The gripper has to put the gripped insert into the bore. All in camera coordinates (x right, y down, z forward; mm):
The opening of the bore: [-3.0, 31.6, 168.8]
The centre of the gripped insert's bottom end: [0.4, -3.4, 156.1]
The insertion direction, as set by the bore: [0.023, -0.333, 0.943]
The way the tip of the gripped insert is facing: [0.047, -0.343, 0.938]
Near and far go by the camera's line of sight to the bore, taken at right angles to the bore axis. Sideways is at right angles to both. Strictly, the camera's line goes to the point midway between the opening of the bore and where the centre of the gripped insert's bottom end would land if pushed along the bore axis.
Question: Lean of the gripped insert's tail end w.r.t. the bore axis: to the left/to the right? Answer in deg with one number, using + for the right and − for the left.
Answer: -1
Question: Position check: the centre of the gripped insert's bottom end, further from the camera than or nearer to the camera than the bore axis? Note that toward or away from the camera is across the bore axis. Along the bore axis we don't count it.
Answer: Nearer
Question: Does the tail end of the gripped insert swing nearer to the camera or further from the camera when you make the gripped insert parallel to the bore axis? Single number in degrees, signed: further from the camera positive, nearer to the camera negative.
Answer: -1
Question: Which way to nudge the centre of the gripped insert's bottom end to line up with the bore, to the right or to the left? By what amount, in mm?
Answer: Left, 0.8 mm
